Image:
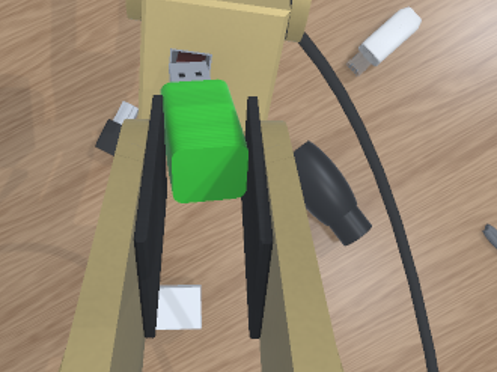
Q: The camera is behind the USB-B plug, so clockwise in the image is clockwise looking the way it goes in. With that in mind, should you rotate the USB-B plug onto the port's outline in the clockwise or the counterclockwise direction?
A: Rotate it in the clockwise direction.
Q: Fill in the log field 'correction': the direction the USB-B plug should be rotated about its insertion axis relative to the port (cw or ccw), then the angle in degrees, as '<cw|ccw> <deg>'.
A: cw 5
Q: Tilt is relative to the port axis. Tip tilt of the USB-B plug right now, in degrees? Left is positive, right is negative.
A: +12°
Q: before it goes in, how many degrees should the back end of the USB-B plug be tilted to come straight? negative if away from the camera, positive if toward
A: -4°
